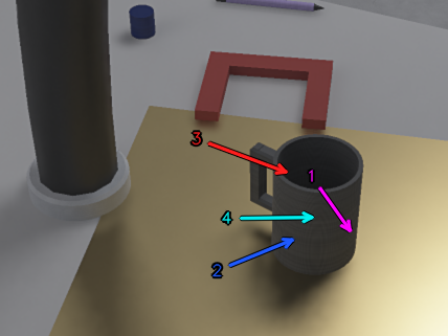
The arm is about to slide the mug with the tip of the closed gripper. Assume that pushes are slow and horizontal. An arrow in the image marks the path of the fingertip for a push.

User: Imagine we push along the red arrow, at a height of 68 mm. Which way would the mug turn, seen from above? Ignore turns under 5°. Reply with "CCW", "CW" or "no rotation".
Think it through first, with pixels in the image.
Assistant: The push goes from (209, 143) to (285, 171).
In the image, it goes mostly right.
The center of mass is at (309, 207). Projected to the push's height, it's at (310, 181).
The push's line passes through the center of mass.
Pushing right, through the center of mass, slides it with almost no turn.
Answer: no rotation
